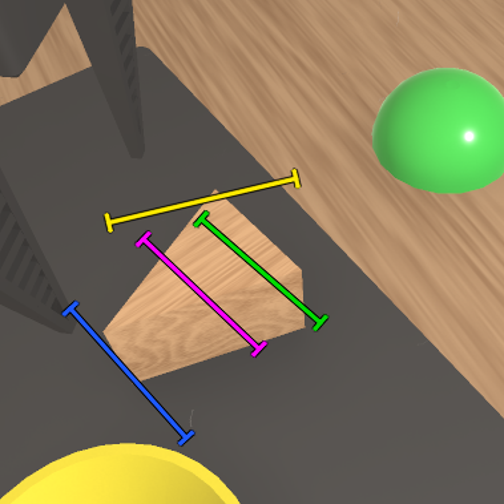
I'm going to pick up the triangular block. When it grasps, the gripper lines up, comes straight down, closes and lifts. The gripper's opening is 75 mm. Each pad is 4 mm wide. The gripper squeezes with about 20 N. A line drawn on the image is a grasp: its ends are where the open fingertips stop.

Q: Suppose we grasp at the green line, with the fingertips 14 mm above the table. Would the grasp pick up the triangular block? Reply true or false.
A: true
